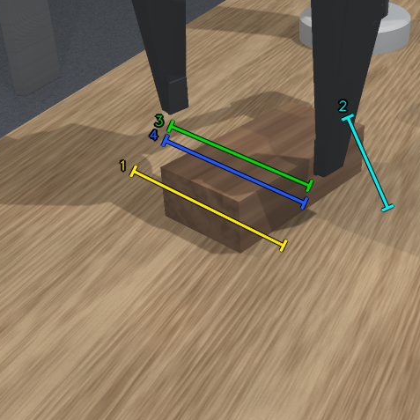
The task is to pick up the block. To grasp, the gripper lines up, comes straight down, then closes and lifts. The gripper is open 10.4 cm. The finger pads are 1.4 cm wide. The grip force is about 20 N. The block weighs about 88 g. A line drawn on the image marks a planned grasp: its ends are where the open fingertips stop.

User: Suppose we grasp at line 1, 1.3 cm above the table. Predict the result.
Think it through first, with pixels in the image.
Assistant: Open fingertips: (133, 171) and (283, 245)
Way in: clear.
The fingers overlap it by 1.5 cm from their tips.
Width at the pads: 5.0 cm
Once gripped, the pads press on it head-on.
Weight: about 88 g
Center of mass: (267, 169), 4.7 cm horizontally from the middle of where it's gripped
The pads can hold that.
Answer: It's held firmly, and lifts cleanly.
